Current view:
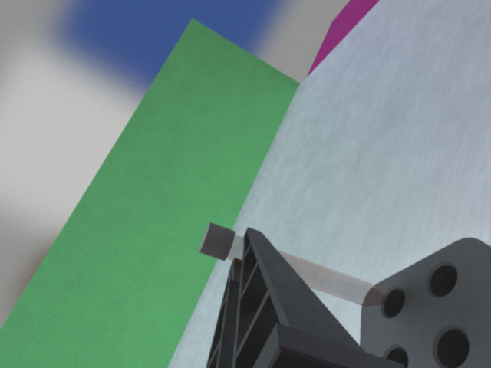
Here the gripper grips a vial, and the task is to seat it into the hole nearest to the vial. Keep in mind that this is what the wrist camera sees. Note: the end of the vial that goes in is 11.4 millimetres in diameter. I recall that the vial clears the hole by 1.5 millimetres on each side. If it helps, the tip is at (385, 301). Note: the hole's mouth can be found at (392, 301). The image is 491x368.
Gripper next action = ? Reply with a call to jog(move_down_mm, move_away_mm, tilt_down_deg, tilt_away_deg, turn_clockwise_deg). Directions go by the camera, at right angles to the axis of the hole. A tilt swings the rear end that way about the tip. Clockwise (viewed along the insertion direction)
jog(-1.0, -0.7, -7, -3, 0)
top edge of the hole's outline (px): (398, 288)
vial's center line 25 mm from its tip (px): (338, 284)
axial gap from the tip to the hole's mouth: 2.8 mm
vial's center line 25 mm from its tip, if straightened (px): (342, 278)
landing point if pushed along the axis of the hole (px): (390, 303)
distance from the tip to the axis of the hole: 1.3 mm
